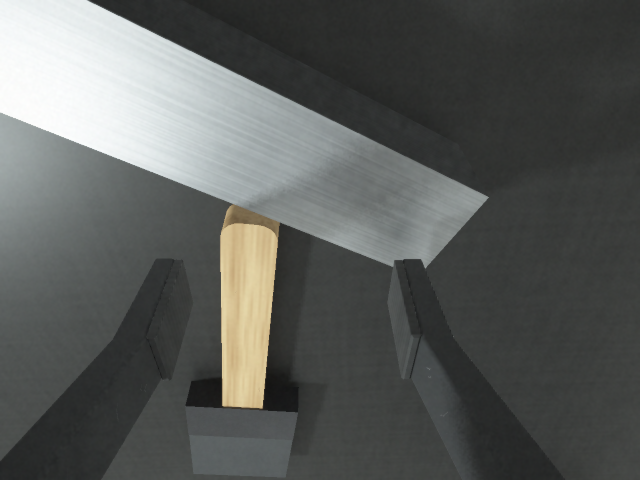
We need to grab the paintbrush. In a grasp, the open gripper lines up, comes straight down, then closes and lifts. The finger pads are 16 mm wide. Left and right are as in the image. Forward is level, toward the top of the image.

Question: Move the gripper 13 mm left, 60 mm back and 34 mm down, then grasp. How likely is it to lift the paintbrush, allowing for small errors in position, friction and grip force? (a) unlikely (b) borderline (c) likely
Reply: c
